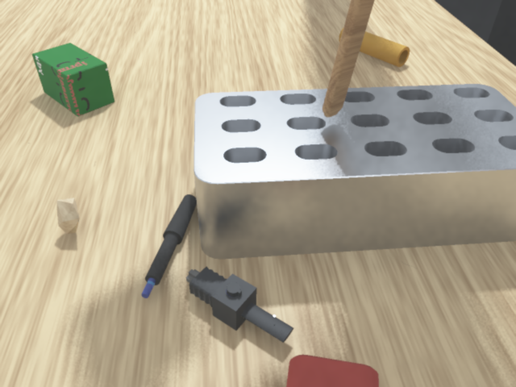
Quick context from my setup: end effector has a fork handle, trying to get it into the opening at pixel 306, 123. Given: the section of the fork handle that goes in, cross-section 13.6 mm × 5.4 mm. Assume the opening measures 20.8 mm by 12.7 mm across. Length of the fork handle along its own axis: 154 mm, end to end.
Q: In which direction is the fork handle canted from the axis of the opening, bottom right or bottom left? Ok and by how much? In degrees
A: 7.1 degrees left
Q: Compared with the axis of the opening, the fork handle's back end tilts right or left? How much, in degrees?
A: 7.1 degrees right
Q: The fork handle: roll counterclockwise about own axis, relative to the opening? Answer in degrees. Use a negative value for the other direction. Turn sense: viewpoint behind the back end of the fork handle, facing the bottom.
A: 36.7
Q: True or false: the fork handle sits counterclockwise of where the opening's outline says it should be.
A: True.
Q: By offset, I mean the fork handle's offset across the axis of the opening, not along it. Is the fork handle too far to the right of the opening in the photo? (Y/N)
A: Y
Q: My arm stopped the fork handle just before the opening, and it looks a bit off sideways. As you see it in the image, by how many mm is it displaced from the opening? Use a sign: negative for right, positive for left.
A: -11.9 mm
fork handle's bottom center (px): (330, 114)
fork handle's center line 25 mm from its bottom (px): (343, 69)
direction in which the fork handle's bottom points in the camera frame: [-0.13, 0.76, 0.64]
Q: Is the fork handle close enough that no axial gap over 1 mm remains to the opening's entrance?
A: no
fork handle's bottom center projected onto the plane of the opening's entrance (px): (329, 124)
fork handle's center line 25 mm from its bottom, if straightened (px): (336, 68)
